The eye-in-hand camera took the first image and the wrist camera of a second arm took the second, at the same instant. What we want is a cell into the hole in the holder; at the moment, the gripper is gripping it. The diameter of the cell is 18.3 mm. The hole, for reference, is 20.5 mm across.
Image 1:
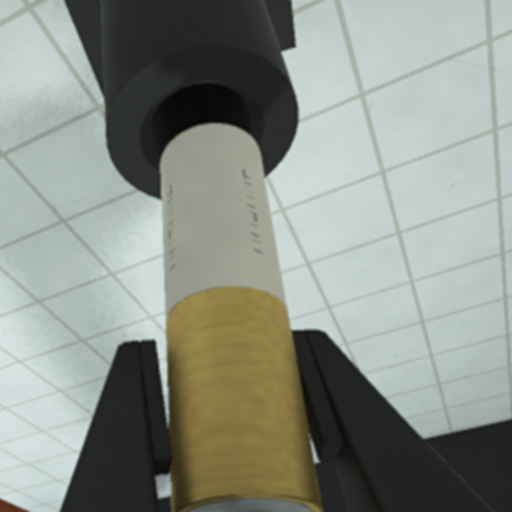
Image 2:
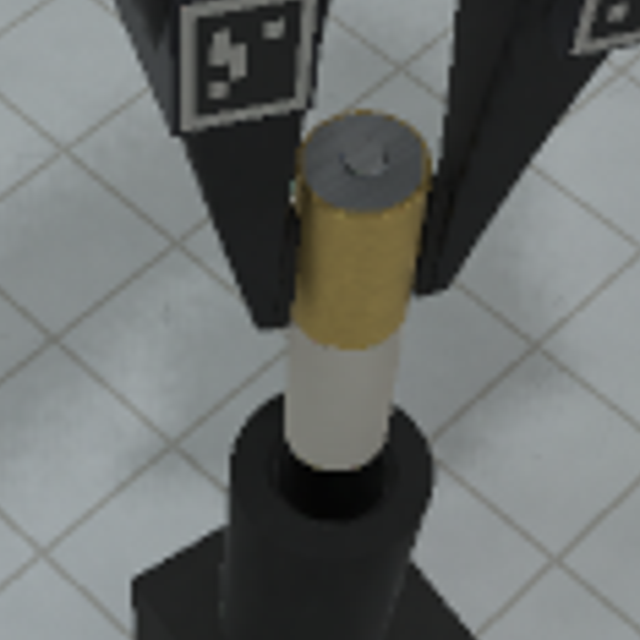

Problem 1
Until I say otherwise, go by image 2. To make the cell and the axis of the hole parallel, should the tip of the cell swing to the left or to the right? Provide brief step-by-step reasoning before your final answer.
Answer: Tip at [335, 427]
50 mm back along its center line: [355, 237]
If it were straight, that would be at [373, 232]
The difference has a component of 16.5 px to the left
At about 6.93 px/mm, that's 16.5 / 6.93 = 2.4 mm
Its back end leans asin(2.4 / 50) = 3° that way, so its tip points to the right
Answer: Left
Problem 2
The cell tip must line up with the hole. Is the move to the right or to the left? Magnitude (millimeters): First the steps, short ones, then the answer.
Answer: Tip at [335, 427], hole at [332, 469]
Gap along the axis ≈ 10.6 mm
Pushed straight in, it lands at [329, 460]
Its miss has a component of 4.6 px to the left
Scale that way ≈ 5.41 px/mm
Offset = 4.6 / 5.41 = 0.9 mm
Answer: Right, 0.9 mm
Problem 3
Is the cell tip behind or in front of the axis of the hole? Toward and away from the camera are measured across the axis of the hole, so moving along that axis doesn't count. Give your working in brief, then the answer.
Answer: Image 2: tip at [335, 427], hole at [332, 469]
Image 1: tip at [210, 162], hole at [201, 134]
Let g be the gap along the axis, d the offset away from image 2's camera, and s the offset to the right in image 2
s ≈ -0.8 mm
In image 2 it looks 7.3 mm out along the axis: 0.54 g + 0.84 d = 7.3
In image 1 it looks 5.3 mm out along the axis: 0.64 g - 0.58 d + 0.51 s = 5.3
Solving: g = 10.6 mm, d = 1.9 mm
Answer: Behind
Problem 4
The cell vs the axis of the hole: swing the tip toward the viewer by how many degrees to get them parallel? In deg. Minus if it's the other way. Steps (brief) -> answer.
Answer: If it were straight, the cell would be seen about 34° from end-on
It's seen about 33° from end-on
Its back end leans 34 - 33 = 1° toward the viewer, so its tip points away from the viewer
Answer: 1
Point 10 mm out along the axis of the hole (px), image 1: [207, 168]
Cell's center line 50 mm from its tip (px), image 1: [235, 410]
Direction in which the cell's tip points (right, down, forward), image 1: [0.00, -0.81, 0.59]
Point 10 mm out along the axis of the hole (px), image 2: [338, 439]
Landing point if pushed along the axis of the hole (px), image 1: [203, 126]
